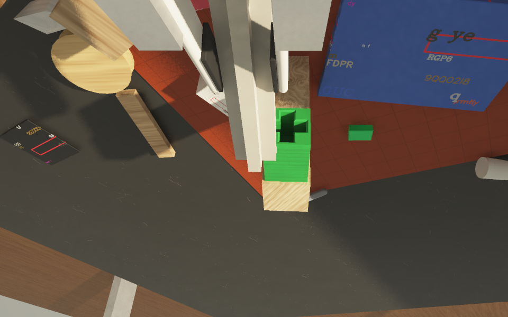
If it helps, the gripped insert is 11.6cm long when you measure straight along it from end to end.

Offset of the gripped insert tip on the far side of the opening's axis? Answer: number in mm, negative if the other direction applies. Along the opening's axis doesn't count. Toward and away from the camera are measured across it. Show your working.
Tip at [256, 155], opening at [286, 125]
Gap along the axis ≈ 7.3 mm
Pushed straight in, it lands at [257, 162]
Its miss has a component of 35.7 px to the near side
Scale that way ≈ 1.26 px/mm
Offset = 35.7 / 1.26 = 28.3 mm
So: -28.3

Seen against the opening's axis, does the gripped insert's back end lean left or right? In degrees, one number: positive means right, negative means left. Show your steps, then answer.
Tip at [256, 155]
50 mm back along its center line: [250, 97]
If it were straight, that would be at [250, 97]
The difference has a component of 0.0 px right
At about 2.02 px/mm, that's 0.0 / 2.02 = 0.0 mm
Its back end leans asin(0.0 / 50) = 0° that way
So: 0

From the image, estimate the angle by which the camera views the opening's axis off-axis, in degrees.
40°

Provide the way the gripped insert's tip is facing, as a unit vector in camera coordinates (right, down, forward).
[0.06, 0.58, 0.81]
